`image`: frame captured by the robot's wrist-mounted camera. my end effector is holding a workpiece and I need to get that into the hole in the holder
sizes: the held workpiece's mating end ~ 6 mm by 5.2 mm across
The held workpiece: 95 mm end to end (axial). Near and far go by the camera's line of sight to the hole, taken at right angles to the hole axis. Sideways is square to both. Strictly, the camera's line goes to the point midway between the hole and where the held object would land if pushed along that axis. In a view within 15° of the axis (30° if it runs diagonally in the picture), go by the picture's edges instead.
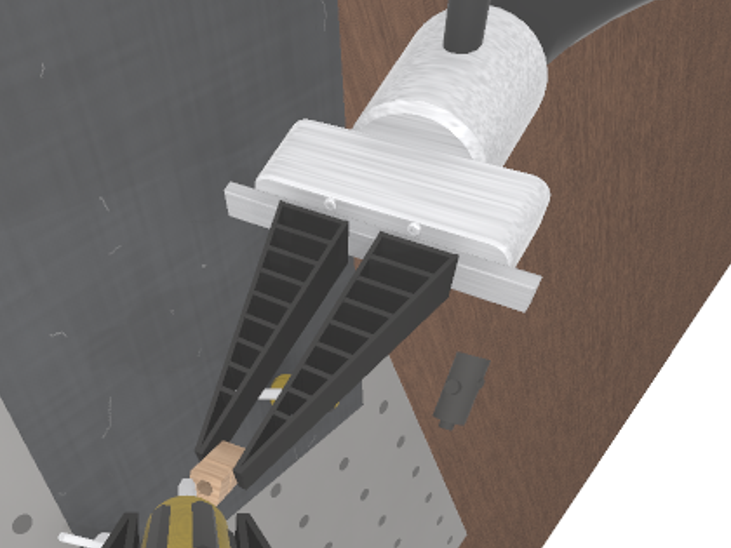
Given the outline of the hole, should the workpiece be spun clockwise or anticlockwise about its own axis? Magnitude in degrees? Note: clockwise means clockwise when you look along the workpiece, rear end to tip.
Can't tell exactly from this view: probably between 31° clockwise and 0°. I'd look again from closer, or from another side.
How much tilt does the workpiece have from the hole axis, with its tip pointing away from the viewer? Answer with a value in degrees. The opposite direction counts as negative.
30
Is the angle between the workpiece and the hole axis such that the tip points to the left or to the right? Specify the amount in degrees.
11° left
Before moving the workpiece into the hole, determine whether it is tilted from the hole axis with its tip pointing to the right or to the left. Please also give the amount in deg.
11° left
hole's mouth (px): x=204, y=488
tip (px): x=187, y=485
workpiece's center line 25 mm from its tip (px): x=187, y=506
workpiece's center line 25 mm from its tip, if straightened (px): x=150, y=521
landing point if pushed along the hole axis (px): x=190, y=482
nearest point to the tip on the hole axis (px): x=201, y=490
